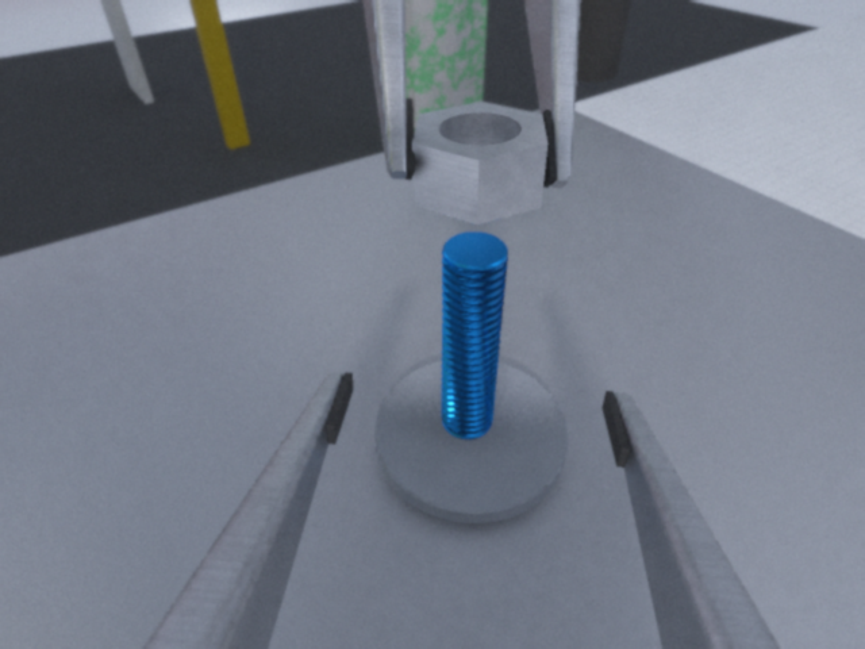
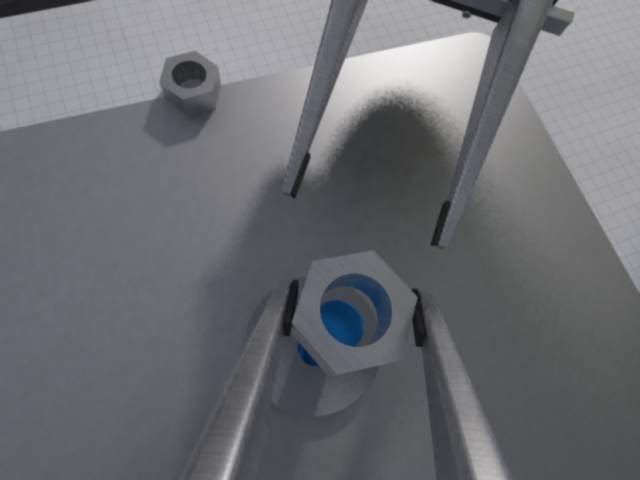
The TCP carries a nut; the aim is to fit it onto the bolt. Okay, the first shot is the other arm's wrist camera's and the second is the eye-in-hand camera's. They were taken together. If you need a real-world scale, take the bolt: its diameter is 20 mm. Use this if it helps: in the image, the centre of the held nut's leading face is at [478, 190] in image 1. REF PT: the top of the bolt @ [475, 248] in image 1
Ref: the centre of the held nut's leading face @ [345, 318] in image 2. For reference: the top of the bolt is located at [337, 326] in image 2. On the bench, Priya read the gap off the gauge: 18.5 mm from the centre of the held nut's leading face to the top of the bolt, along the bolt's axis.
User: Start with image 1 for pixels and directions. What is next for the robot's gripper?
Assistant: It's lined up and straight, so push it straight on.
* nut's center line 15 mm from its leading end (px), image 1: [479, 135]
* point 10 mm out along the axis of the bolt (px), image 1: [476, 218]
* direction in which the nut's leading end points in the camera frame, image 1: [0.03, 0.75, 0.66]
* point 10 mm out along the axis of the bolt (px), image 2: [341, 322]
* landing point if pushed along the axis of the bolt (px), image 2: [337, 326]
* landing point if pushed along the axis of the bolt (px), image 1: [475, 248]
